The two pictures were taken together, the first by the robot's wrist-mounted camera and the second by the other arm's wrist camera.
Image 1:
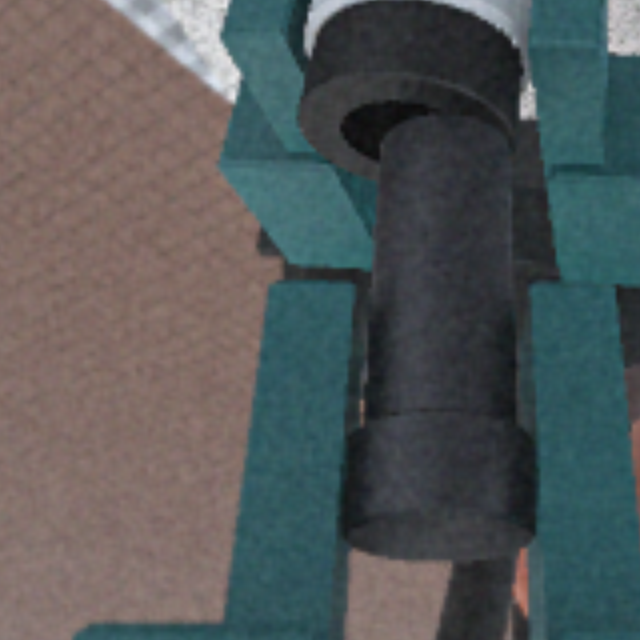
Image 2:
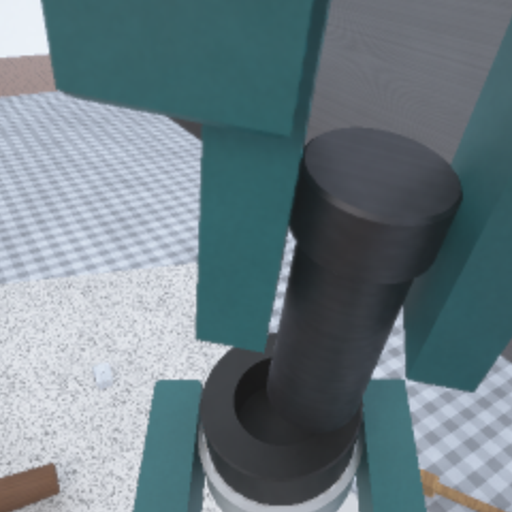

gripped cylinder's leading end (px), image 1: [444, 152]
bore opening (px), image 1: [406, 137]
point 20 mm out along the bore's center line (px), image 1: [381, 290]
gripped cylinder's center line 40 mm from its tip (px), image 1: [439, 500]
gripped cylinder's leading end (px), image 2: [313, 388]
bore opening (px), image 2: [282, 398]
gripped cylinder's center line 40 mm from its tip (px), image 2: [374, 194]
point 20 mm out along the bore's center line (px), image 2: [284, 328]
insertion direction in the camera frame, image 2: [-0.04, 0.68, 0.73]
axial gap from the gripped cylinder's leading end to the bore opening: 2 mm
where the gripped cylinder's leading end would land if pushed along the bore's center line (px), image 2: [312, 395]
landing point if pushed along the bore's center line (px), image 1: [447, 136]
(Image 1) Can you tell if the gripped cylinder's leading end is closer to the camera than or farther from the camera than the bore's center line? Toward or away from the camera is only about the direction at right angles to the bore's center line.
closer
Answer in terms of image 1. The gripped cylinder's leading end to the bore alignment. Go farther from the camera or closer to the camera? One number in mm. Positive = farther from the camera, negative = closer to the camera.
2
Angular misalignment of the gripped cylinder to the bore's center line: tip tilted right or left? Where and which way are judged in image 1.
left
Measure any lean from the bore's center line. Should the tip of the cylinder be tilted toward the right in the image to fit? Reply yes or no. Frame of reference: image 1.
yes
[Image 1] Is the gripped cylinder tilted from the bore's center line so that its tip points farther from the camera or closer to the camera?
farther
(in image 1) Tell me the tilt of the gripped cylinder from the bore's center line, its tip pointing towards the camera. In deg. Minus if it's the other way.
-5.2
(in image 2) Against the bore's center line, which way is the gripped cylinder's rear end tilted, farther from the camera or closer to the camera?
farther
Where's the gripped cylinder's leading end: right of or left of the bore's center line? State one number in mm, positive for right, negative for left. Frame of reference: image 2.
5
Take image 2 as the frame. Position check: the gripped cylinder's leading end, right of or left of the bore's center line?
right
